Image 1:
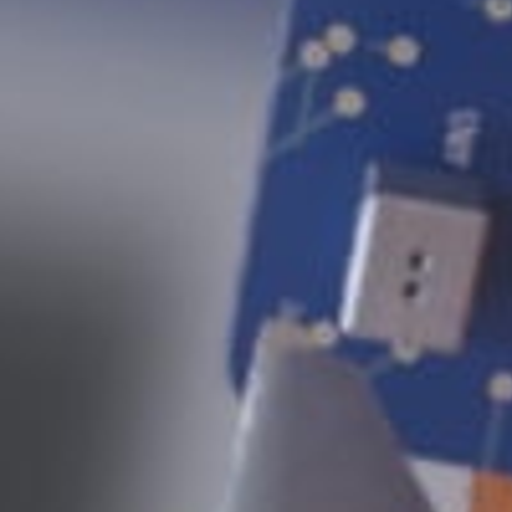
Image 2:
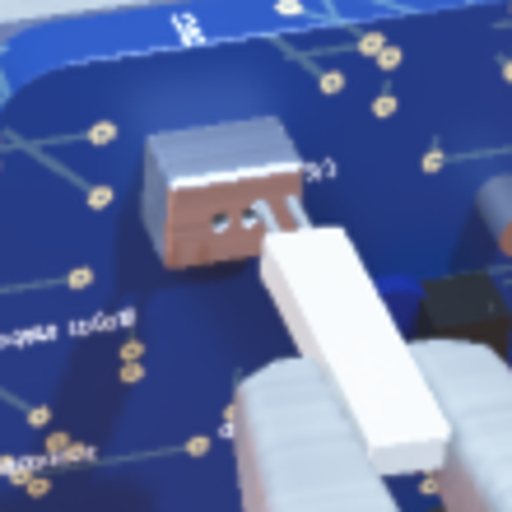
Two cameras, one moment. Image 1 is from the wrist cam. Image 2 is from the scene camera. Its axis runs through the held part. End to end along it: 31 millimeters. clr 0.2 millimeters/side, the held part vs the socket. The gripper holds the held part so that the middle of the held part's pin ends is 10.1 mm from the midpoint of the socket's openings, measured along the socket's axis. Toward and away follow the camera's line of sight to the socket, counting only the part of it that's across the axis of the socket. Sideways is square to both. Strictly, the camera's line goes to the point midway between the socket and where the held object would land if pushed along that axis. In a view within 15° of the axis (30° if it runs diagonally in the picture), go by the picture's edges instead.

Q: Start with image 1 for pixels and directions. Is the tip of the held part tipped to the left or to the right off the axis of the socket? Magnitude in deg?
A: Unclear from this view: somewhere between 5° left and 30° right. A closer look or another angle would help.

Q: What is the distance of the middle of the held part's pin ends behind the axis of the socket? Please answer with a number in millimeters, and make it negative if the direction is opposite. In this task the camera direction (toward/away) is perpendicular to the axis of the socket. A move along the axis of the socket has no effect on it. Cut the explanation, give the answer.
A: -1

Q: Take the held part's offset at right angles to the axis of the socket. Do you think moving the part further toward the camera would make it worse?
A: Yes

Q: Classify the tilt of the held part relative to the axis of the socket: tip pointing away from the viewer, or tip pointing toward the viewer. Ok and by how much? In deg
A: Can't tell exactly from this view: probably between 9° toward and 26° away. A closer look or another angle would help.

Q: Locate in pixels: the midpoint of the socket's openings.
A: (415, 276)

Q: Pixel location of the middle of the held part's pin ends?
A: (287, 321)

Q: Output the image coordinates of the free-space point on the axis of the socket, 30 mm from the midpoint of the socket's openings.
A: (413, 492)

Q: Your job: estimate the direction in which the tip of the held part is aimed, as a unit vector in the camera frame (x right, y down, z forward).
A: [0.06, -0.26, 0.96]

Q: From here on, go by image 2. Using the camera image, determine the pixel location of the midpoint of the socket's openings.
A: (235, 218)

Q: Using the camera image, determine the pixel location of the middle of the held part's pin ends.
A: (275, 202)

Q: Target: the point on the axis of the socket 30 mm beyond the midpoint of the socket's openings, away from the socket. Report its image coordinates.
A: (356, 452)

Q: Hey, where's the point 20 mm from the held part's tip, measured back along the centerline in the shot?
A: (357, 359)

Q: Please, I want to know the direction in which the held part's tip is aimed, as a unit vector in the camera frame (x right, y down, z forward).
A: [-0.24, -0.63, 0.73]

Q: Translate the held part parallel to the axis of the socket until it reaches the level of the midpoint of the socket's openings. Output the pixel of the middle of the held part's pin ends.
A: (236, 129)

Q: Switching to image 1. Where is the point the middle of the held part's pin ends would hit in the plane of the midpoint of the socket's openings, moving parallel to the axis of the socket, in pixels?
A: (295, 259)

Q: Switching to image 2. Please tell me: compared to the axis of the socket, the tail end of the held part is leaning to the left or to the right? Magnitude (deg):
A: 0°

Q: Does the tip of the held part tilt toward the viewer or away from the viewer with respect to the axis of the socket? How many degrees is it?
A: 1° away
